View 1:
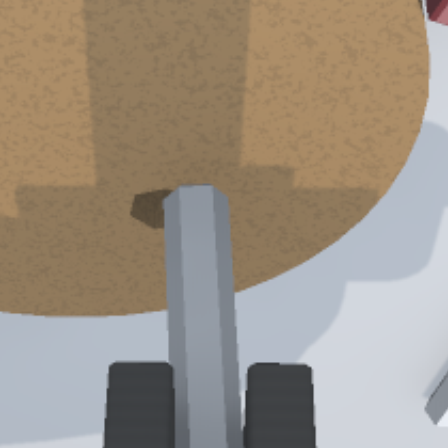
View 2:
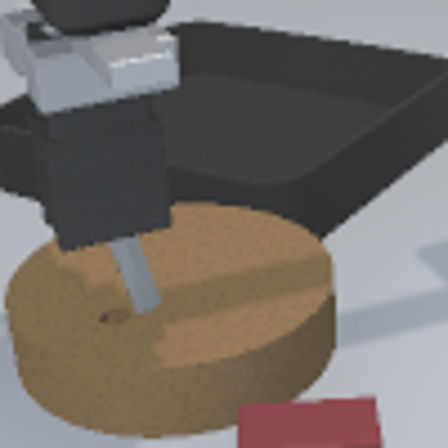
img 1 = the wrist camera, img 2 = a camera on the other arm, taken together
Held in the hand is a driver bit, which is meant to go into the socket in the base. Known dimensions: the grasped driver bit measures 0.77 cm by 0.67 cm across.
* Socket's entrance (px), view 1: [161, 209]
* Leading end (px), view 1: [195, 195]
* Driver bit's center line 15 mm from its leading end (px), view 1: [201, 313]
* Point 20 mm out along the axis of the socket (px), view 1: [155, 345]
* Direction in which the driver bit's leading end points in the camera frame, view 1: [-0.04, -0.90, 0.43]
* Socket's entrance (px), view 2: [115, 317]
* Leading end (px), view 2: [147, 305]
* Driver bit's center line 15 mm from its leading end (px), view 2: [129, 257]
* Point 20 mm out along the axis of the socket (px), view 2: [105, 247]
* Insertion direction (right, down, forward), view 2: [0.05, 0.86, 0.51]
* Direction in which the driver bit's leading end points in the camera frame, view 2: [0.23, 0.76, 0.61]
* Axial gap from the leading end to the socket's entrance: 3.8 mm
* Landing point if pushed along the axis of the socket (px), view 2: [149, 318]
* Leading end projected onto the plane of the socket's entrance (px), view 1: [196, 170]

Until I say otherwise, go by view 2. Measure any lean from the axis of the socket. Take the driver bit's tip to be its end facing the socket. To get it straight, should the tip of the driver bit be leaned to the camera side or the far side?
Lean it 6.1° to the camera side.

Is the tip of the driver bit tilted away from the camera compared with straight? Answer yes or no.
yes

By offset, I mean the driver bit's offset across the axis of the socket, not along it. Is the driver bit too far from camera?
No

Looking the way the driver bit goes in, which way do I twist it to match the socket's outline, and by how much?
Counterclockwise, 17.9°

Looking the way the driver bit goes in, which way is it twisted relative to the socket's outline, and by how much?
Clockwise, 17.9°
